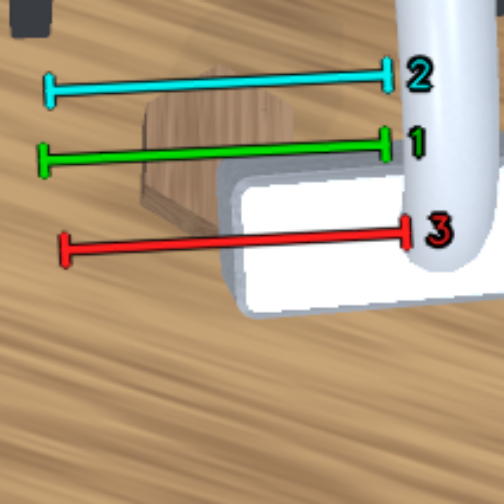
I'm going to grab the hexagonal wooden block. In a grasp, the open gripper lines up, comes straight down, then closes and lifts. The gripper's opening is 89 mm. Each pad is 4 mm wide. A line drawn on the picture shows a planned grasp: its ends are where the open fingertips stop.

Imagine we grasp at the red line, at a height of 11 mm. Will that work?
No
